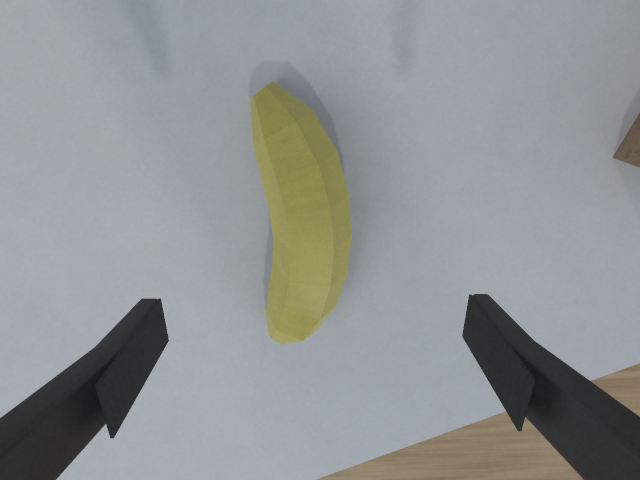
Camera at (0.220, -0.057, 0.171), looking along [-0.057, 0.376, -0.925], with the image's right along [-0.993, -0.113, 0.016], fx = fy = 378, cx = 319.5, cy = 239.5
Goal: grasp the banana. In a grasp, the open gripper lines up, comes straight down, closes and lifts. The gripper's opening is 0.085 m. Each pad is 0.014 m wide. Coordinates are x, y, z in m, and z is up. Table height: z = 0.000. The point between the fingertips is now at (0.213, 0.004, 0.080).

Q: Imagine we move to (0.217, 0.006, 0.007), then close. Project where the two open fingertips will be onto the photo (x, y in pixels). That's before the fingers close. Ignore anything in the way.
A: (213, 232) and (396, 231)

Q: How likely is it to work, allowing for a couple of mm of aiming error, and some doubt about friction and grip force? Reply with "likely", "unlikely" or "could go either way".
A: likely

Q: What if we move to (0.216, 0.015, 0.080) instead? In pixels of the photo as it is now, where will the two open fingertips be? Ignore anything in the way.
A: (155, 350) and (445, 346)

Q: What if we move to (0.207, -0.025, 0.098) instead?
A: (156, 257) and (556, 252)

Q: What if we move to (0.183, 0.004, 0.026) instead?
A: (283, 251) and (485, 249)

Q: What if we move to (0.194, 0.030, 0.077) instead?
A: (232, 388) and (497, 384)
